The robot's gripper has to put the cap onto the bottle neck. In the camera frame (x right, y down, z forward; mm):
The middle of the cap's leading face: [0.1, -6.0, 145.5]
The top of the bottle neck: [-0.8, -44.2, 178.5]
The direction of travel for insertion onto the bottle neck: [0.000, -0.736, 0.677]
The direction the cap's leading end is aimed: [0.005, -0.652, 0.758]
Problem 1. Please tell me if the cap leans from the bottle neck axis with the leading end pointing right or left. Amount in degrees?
0°
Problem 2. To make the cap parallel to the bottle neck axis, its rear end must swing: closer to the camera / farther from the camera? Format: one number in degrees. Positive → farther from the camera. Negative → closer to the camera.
+7
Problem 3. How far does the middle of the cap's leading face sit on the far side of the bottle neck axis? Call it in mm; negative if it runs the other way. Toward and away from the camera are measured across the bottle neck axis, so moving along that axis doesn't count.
+2
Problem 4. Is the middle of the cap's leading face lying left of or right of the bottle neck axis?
right
